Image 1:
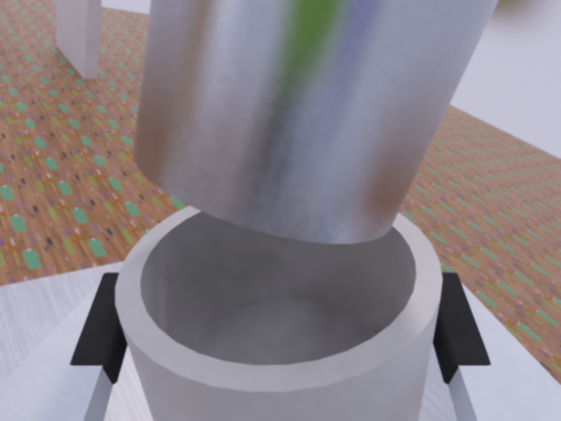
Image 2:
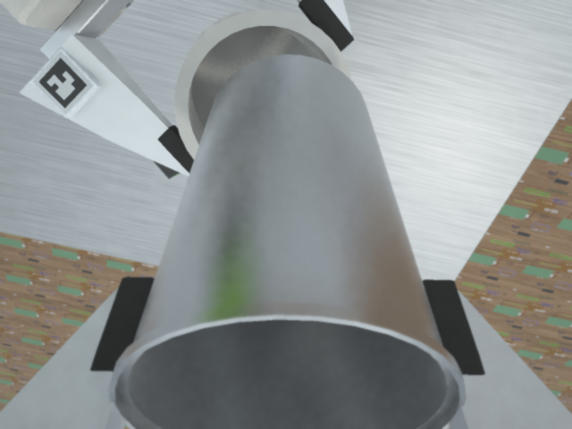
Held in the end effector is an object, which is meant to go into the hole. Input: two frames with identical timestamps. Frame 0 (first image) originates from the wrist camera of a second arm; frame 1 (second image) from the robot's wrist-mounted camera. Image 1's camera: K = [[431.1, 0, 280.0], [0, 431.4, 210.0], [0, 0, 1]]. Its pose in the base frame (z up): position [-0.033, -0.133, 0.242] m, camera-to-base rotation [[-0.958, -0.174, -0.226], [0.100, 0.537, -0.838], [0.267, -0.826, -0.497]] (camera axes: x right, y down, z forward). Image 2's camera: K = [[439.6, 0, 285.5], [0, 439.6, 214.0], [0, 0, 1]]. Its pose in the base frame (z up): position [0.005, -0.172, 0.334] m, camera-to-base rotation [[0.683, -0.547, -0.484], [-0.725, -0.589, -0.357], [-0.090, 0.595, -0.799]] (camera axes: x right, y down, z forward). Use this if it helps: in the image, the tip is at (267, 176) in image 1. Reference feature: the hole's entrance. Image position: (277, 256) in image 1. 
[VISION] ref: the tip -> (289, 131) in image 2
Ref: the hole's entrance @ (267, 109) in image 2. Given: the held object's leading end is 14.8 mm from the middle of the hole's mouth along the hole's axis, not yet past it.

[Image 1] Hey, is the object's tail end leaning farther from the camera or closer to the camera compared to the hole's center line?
Farther
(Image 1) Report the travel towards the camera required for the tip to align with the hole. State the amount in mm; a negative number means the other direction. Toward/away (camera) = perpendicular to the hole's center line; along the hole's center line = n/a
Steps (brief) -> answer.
Image 1: tip at (267, 176), hole at (277, 256)
Image 2: tip at (289, 131), hole at (267, 109)
Let g be the gap along the axis, d the offset away from image 1's camera, and s the offset to the right in image 1
s ≈ -0.7 mm
In image 1 it looks 15.9 mm out along the axis: 0.8 g + 0.59 d = 15.9
In image 2 it looks 9.6 mm out along the axis: 0.23 g + 0.94 d + 0.23 s = 9.6
Solving: g = 14.9 mm, d = 6.7 mm
=> 6.7
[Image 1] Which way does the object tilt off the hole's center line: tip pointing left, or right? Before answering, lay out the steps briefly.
Tip at (267, 176)
30 mm back along its center line: (314, 17)
If it were straight, that would be at (255, 11)
The difference has a component of 59.6 px right
At about 5.94 px/mm, that's 59.6 / 5.94 = 10.0 mm
Its tail end leans asin(10.0 / 30) = 19° that way, so its tip points left
=> Left
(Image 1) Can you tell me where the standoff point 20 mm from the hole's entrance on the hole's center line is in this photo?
(270, 166)
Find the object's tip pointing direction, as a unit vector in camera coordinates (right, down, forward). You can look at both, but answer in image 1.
[-0.28, 0.89, 0.37]
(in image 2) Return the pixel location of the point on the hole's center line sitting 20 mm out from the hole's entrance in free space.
(275, 123)
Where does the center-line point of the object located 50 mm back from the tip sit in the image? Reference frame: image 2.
(288, 244)
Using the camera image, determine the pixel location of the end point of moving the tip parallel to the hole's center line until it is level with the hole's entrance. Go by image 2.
(282, 121)
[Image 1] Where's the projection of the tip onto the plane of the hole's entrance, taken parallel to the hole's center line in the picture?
(272, 238)
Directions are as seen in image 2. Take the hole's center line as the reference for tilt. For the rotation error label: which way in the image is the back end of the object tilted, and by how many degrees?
Left, 9°
